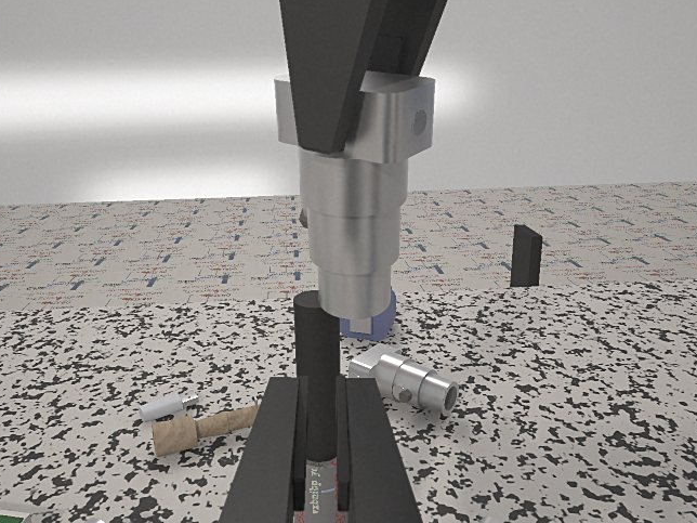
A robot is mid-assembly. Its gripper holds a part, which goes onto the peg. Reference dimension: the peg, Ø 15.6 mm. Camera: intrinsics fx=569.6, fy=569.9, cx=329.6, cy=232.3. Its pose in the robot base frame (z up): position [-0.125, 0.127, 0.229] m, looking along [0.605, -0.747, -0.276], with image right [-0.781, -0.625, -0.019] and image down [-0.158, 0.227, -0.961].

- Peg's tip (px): [316, 298]
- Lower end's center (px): [354, 299]
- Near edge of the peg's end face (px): [315, 307]
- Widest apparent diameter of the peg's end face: 46 px
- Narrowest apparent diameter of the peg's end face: 18 px
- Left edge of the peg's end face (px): [293, 298]
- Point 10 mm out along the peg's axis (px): [315, 270]
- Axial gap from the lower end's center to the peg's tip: 2.4 mm
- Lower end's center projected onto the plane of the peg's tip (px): [354, 306]

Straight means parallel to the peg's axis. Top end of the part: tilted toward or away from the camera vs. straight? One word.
toward

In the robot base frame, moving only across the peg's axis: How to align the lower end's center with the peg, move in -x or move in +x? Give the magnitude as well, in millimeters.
+x, 14.6 mm

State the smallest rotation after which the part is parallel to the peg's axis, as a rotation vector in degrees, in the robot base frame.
[8, 6, 0]

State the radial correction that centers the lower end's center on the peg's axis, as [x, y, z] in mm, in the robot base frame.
[14.6, 2.2, 0.0]

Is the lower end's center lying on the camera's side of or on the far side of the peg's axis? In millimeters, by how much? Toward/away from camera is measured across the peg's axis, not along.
Camera's side, 7.4 mm
